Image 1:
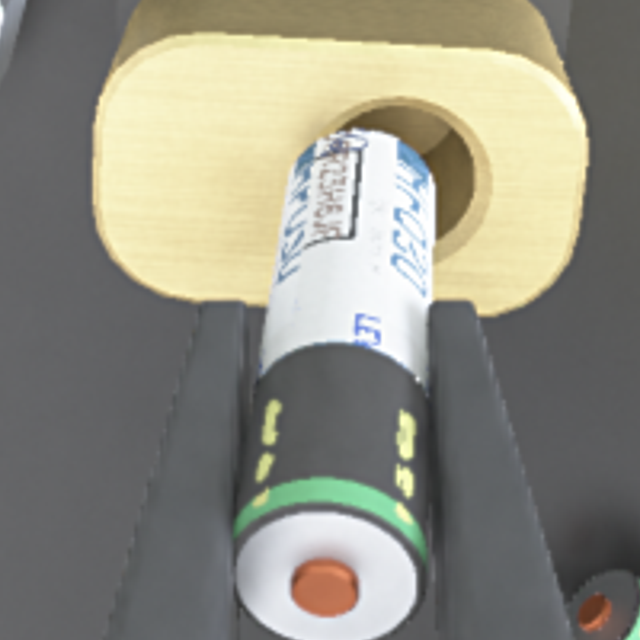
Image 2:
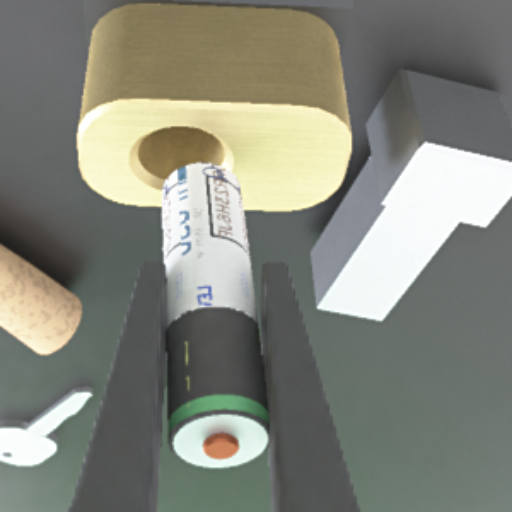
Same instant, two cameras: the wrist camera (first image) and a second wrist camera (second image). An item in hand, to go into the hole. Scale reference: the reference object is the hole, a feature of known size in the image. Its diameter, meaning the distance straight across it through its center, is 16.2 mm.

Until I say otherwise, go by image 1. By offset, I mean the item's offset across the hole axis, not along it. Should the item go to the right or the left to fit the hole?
It should go to the right.

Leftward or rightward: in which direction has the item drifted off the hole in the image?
Leftward

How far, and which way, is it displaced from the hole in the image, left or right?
3.6 mm left

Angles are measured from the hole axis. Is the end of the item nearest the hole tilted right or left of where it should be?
right

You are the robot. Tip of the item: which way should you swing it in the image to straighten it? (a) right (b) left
b

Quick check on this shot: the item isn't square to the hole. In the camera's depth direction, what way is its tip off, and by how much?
Toward the camera, 9°

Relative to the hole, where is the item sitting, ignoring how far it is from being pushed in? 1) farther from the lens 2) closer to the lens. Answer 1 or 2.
2

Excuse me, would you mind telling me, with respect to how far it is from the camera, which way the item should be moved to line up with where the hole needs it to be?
Farther from the camera
